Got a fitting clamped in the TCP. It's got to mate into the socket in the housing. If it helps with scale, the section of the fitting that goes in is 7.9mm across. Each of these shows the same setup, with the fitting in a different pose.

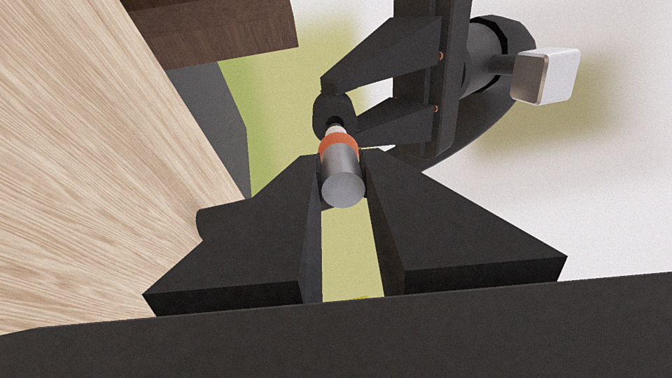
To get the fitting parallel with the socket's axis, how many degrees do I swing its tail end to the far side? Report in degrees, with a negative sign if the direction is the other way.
0.0

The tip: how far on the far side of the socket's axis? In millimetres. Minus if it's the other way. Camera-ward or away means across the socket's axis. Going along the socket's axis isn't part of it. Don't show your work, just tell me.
1.5
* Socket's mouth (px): x=335, y=124
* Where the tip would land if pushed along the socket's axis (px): x=334, y=127
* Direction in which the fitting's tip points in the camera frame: [-0.05, -0.55, 0.83]

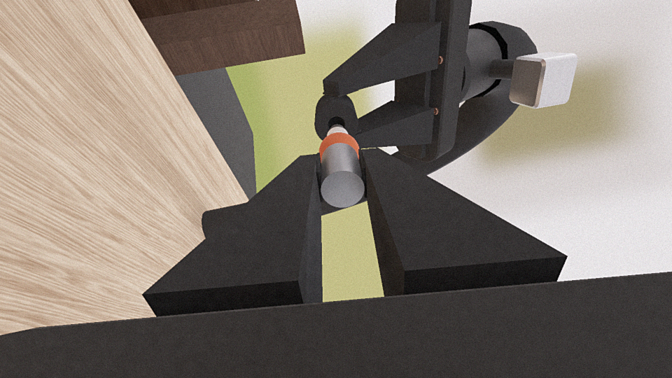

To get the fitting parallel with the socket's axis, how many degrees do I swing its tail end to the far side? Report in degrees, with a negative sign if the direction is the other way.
0.0

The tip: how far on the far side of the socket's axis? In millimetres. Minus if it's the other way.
0.0
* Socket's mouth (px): x=336, y=124
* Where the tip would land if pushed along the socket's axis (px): x=336, y=124
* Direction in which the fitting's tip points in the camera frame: [-0.03, -0.53, 0.85]
